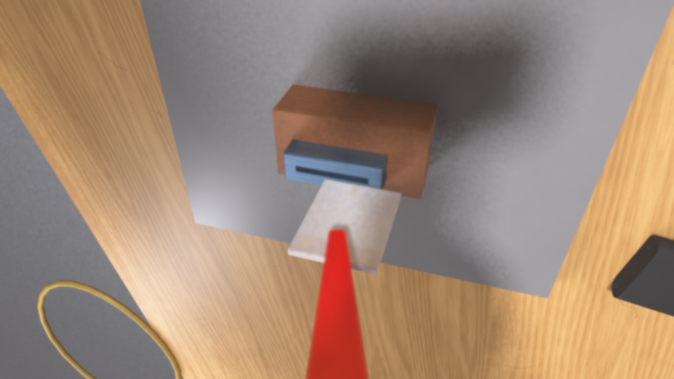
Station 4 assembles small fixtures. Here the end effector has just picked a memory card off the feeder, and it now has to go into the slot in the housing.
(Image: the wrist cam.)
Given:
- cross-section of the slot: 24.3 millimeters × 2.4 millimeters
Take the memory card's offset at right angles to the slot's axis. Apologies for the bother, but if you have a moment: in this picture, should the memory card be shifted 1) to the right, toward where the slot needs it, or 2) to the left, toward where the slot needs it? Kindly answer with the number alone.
2

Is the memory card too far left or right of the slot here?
right
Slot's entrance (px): (331,175)
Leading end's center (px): (362,188)
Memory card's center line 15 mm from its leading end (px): (349,219)
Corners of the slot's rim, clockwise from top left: (295,165), (368,178), (368,184), (295,171)
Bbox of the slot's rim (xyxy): [295, 165, 368, 184]
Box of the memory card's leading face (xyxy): [325, 178, 401, 198]
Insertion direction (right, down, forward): [0.28, -0.60, 0.75]
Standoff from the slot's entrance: 4 mm
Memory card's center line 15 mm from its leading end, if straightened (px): (349,219)
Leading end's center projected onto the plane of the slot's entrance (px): (365,181)
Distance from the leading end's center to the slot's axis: 11 mm
